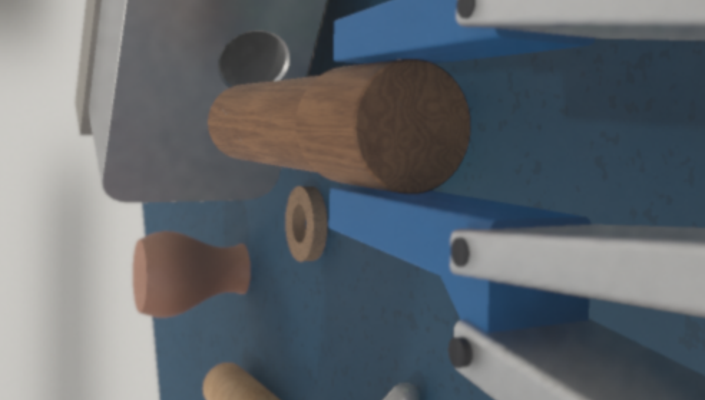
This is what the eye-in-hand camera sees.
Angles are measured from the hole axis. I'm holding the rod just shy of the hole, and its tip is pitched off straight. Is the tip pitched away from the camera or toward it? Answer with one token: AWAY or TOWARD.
AWAY
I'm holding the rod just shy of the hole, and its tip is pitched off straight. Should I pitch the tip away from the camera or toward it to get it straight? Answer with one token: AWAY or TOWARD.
TOWARD
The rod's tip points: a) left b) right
a
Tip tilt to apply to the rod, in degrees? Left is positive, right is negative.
-17°
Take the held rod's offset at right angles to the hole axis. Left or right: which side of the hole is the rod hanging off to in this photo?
left
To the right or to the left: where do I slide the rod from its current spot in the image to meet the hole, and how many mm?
To the right, 12.1 mm
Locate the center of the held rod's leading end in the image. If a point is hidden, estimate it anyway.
(243, 122)
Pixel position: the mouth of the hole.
(254, 62)
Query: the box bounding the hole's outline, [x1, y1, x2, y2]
[220, 32, 286, 91]
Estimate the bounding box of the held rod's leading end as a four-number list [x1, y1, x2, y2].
[212, 91, 272, 152]
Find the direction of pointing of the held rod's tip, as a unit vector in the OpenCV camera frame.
[-0.47, 0.00, 0.88]
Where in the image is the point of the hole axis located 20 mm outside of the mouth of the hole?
(268, 91)
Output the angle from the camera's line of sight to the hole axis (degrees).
34°
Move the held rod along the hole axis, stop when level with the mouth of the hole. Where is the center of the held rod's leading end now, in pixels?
(220, 70)
